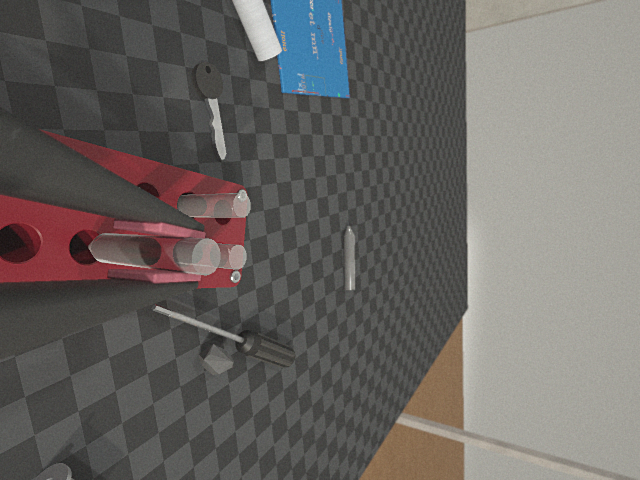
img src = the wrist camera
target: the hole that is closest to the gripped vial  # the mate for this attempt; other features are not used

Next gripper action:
It's lined up and straight, so slide it straight in.
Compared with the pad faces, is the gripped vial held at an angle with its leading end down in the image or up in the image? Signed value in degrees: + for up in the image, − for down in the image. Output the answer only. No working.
0
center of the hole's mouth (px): (88, 247)
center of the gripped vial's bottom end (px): (91, 246)
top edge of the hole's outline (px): (90, 229)
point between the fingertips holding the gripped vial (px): (183, 254)
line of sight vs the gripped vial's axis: 28°
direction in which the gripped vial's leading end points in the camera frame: [-0.84, -0.04, 0.54]
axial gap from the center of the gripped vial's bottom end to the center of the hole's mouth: 3 mm
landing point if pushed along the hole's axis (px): (86, 246)
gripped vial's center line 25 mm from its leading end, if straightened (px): (134, 250)
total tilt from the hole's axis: 0°
